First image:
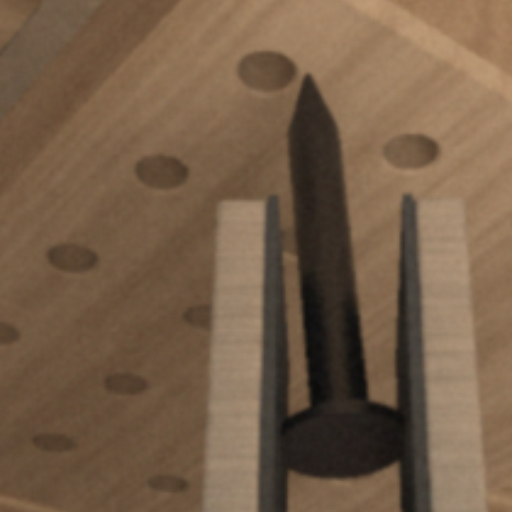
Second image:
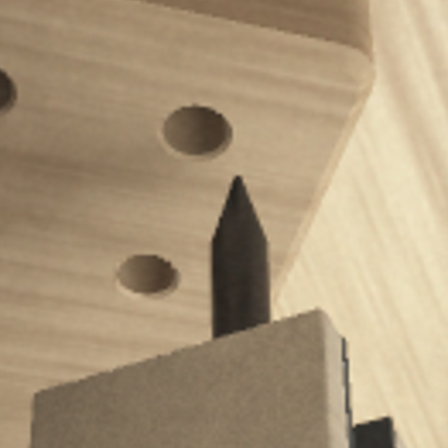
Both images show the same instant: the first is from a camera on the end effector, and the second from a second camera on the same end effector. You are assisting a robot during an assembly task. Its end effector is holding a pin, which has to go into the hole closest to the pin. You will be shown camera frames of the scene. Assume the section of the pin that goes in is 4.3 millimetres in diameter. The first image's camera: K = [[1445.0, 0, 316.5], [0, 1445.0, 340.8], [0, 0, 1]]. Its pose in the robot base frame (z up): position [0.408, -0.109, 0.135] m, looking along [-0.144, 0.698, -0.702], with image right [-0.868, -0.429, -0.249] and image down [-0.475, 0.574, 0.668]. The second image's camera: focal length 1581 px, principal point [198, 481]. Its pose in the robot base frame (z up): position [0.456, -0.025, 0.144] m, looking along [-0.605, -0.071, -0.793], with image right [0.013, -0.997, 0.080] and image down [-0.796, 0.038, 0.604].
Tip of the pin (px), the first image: [307, 75]
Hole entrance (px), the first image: [266, 74]
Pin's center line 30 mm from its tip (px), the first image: [337, 381]
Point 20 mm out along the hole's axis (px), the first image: [261, 259]
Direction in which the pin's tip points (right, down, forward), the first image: [-0.07, -0.83, 0.55]
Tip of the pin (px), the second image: [237, 178]
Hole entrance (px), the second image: [195, 134]
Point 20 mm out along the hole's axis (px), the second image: [194, 341]
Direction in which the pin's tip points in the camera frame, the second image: [-0.01, -0.86, 0.51]
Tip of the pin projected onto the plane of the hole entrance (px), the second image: [237, 158]
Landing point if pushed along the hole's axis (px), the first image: [307, 58]
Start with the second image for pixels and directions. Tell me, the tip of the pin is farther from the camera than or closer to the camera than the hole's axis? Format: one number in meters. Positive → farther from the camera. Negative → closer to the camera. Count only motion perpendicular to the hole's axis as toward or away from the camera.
+0.0025
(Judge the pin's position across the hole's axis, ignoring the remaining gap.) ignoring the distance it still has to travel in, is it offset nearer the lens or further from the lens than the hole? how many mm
further from the lens, 2.5 mm
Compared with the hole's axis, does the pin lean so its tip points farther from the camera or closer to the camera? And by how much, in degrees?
Closer, 5 degrees
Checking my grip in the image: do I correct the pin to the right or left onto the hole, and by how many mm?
Left, 3.2 mm
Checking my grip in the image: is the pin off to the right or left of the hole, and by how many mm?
Right, 3.2 mm
